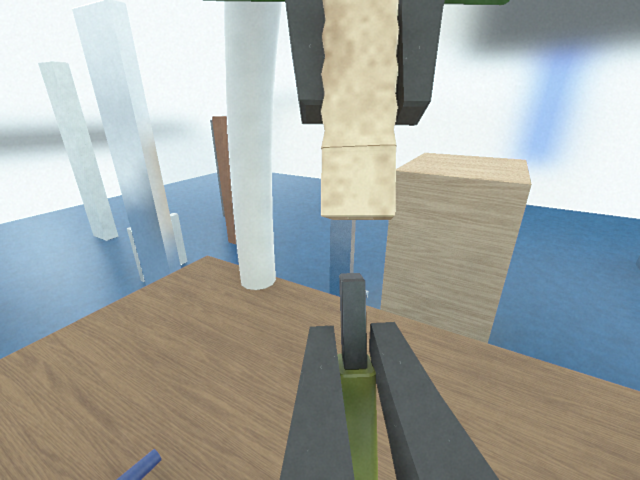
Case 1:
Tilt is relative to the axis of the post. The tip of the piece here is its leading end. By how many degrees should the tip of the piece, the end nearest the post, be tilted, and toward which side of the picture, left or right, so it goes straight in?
2.3° to the right
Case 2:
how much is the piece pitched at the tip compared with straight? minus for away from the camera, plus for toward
+3.4°
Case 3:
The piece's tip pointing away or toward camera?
toward
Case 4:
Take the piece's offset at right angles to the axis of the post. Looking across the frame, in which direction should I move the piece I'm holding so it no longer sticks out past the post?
To the left.
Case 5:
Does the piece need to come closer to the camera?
No.
